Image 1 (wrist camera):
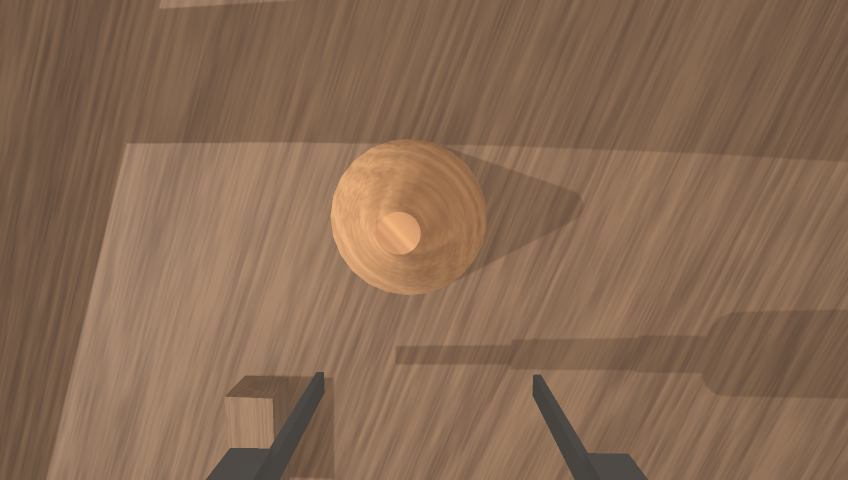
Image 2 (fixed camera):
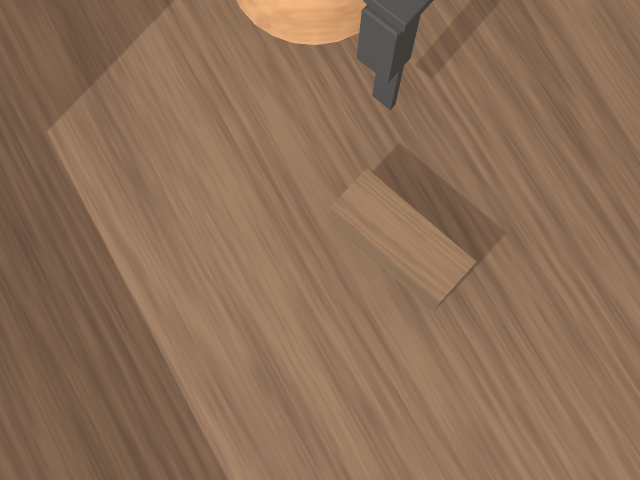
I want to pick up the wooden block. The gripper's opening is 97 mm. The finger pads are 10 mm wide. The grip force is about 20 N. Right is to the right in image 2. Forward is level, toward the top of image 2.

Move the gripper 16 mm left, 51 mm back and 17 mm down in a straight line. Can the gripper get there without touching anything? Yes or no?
No
